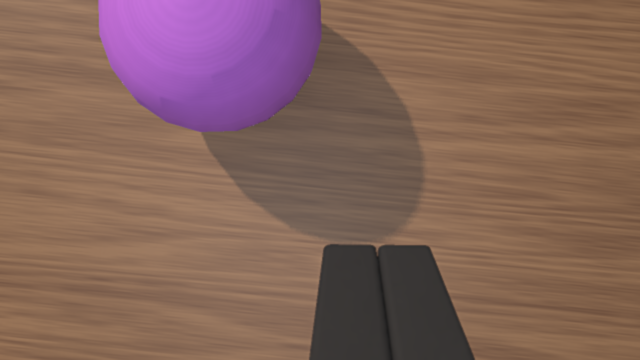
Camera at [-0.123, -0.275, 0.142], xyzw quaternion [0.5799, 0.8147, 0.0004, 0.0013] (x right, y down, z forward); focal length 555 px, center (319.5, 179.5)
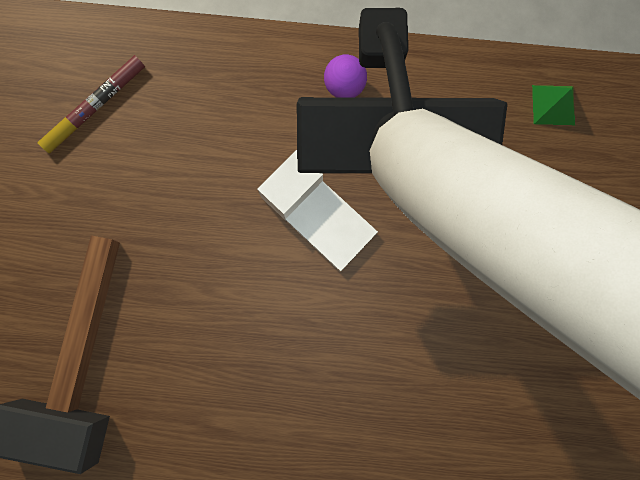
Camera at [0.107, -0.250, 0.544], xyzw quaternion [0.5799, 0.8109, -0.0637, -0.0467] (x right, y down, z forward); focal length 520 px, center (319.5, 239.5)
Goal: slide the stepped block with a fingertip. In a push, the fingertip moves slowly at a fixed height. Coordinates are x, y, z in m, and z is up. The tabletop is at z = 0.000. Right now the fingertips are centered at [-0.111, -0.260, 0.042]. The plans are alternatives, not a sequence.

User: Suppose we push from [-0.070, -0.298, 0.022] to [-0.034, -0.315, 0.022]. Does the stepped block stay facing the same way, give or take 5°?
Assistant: No

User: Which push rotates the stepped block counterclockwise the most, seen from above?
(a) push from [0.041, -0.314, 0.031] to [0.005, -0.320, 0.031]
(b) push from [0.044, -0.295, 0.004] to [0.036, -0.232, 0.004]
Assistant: (b)

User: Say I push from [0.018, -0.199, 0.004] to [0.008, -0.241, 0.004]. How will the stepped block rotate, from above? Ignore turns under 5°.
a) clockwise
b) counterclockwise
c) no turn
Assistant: c

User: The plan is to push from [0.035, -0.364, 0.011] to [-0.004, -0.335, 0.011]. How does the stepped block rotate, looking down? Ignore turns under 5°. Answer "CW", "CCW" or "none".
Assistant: CW

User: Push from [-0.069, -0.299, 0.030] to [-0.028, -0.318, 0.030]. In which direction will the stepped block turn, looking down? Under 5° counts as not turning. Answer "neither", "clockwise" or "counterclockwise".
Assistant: counterclockwise

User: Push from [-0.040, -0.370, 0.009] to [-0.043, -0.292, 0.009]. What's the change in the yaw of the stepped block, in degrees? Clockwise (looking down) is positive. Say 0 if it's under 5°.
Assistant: 38

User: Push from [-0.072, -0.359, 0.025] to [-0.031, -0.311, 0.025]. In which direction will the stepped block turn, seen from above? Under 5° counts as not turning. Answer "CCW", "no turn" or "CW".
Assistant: CW

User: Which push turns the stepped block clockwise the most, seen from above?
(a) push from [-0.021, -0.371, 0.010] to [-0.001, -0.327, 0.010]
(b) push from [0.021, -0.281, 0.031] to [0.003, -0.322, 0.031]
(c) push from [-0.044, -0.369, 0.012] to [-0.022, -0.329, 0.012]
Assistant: (b)
